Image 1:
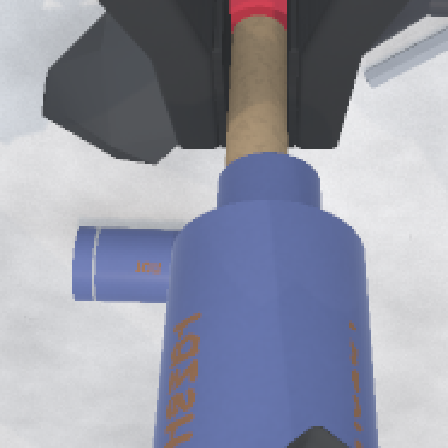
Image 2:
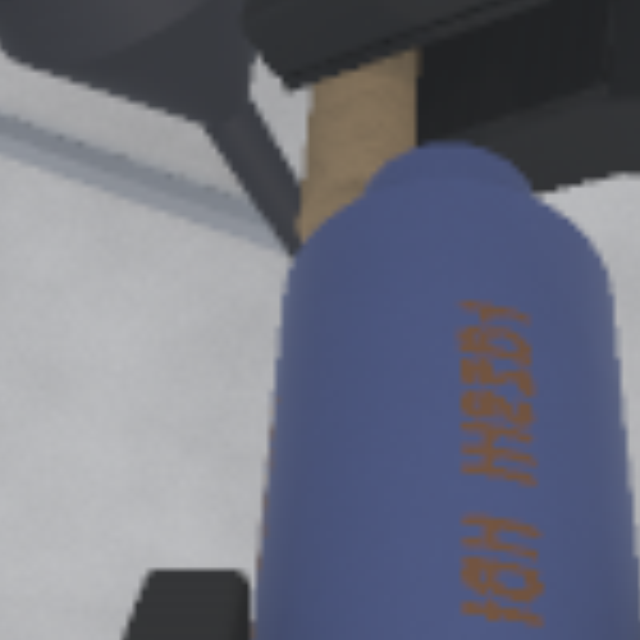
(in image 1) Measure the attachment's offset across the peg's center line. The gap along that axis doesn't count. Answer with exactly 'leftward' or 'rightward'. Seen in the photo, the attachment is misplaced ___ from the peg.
rightward
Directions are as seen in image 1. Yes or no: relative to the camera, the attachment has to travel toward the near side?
No
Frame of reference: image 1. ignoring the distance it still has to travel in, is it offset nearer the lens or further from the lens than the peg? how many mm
nearer the lens, 6.8 mm
